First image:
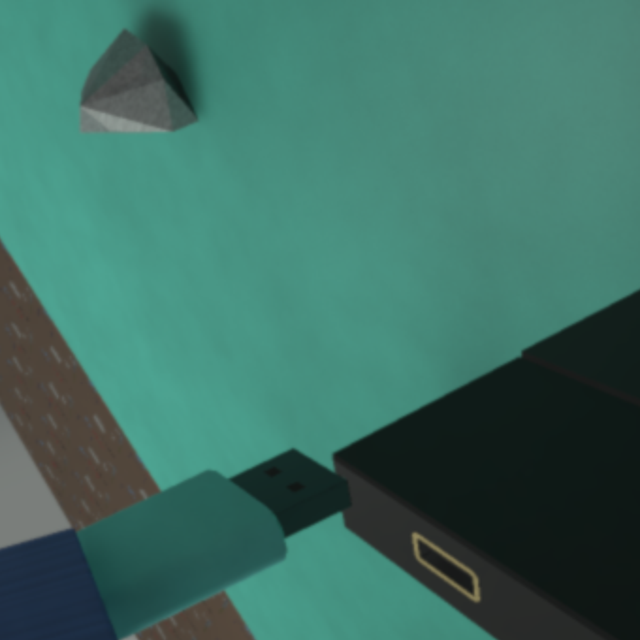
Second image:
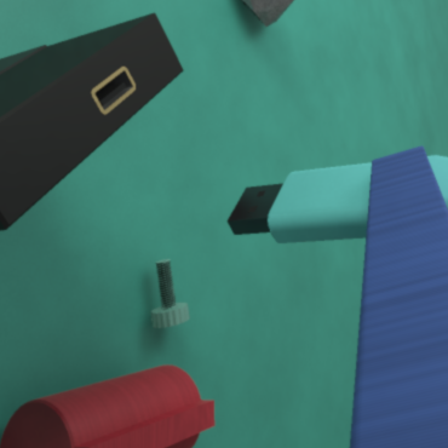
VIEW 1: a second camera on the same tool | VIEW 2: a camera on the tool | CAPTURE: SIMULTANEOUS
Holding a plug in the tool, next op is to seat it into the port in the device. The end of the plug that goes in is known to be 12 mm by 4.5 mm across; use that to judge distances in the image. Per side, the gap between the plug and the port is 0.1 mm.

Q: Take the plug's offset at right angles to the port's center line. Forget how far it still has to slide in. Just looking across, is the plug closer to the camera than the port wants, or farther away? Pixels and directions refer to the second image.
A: farther away
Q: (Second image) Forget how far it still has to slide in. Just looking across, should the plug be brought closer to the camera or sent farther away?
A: closer
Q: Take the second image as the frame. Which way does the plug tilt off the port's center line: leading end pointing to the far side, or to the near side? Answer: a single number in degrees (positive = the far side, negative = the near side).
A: -1
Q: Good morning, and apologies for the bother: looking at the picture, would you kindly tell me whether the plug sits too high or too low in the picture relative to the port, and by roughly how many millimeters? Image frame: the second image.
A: Too low, by 33.6 mm
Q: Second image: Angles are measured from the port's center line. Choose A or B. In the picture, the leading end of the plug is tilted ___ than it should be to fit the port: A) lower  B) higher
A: B
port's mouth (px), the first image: (445, 566)
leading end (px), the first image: (322, 475)
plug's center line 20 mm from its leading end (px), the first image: (196, 536)
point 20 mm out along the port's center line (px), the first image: (340, 622)
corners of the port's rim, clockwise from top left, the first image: (416, 536), (473, 575), (475, 597), (419, 557)
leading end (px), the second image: (239, 210)
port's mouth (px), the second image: (114, 89)
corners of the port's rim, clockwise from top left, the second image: (94, 93), (124, 69), (133, 86), (104, 110)
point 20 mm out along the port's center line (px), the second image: (181, 72)
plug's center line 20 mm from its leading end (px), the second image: (316, 203)
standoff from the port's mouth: 21.6 mm
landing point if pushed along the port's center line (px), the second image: (167, 220)
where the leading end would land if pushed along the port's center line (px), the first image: (454, 406)
